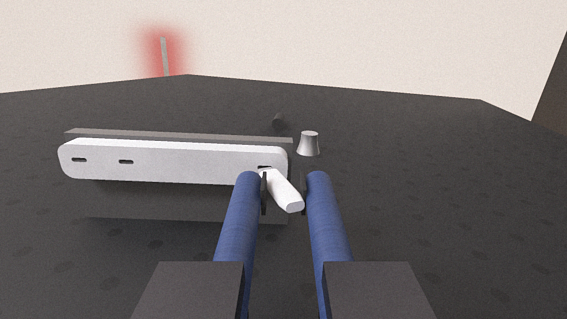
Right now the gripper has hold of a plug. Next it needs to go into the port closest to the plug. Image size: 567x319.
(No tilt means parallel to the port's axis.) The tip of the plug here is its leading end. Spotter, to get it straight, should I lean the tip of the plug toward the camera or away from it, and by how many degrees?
Toward the camera, 5°
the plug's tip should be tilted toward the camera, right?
yes
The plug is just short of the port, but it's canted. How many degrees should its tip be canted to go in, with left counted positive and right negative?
-20°
